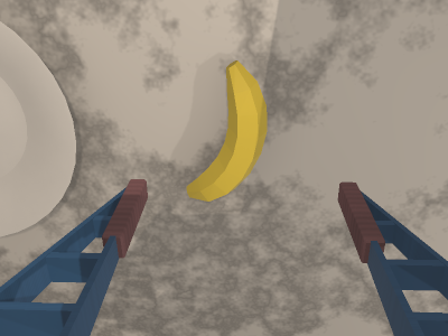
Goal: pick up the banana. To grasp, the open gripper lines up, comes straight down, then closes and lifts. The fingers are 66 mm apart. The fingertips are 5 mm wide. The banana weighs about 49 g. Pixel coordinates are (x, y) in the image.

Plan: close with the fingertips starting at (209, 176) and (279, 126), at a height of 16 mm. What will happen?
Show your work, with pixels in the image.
Way in: a finger hits the banana at (211, 184).
Answer: A finger hits the banana on the way in.
